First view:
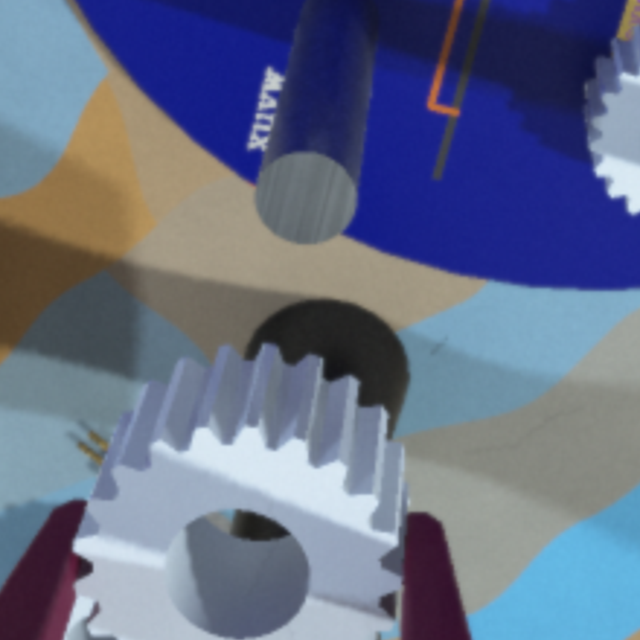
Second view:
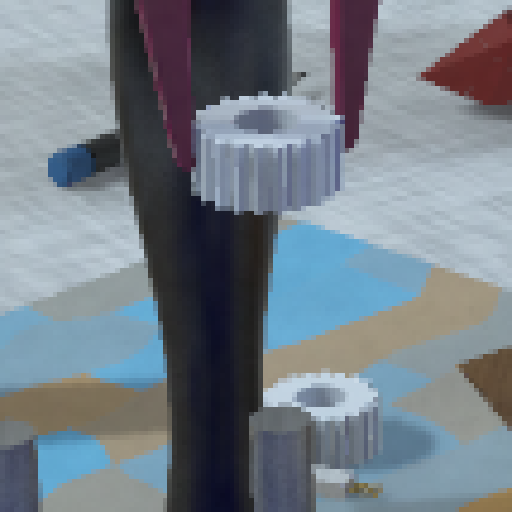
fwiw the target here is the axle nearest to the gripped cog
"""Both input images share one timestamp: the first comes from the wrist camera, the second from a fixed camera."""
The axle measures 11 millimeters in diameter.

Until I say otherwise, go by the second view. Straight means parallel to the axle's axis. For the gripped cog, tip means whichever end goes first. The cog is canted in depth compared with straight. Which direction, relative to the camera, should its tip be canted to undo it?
Toward the camera
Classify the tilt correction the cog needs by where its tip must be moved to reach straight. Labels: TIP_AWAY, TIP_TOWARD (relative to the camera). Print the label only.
TIP_TOWARD
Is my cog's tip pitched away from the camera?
Yes.
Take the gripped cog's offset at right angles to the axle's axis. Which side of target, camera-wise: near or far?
Far.
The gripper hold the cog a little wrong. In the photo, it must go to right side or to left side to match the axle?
Right side
